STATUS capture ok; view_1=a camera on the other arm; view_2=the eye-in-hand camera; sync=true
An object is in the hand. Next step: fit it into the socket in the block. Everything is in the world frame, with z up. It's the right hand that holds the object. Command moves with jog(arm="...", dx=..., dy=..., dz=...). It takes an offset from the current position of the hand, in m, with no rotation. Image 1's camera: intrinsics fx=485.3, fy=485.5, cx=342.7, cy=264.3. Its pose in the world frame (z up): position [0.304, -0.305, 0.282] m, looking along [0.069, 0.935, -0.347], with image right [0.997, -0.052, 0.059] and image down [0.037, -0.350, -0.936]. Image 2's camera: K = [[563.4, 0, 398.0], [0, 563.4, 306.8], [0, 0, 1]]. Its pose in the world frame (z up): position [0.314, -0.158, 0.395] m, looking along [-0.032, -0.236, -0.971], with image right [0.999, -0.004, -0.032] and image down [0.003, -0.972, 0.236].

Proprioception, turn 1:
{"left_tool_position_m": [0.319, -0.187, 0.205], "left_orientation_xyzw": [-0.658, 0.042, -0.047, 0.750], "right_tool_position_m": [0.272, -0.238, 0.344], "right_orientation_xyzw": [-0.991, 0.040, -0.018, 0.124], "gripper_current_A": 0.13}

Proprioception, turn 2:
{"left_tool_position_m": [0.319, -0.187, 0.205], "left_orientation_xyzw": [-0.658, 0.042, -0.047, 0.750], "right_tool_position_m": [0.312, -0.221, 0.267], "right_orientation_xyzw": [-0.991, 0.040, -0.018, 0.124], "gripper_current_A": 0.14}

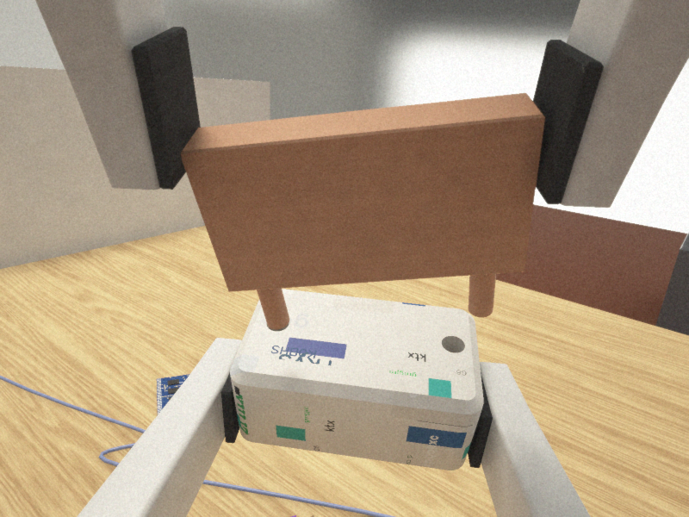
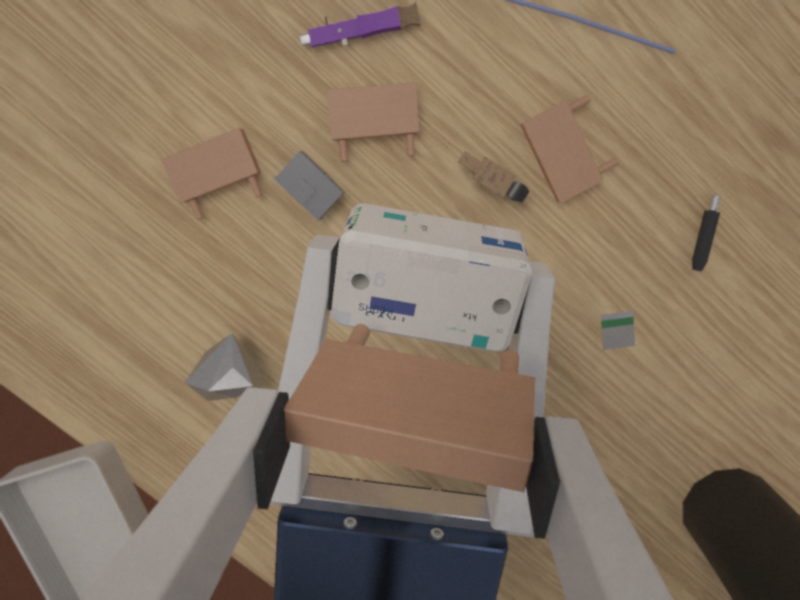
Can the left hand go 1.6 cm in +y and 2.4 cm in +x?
jog(arm="left", dx=0.024, dy=0.016, dz=0.000)
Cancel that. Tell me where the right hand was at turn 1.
[0.272, -0.238, 0.344]
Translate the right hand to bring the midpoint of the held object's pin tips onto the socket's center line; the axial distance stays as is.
jog(arm="right", dx=-0.002, dy=0.008, dz=0.002)
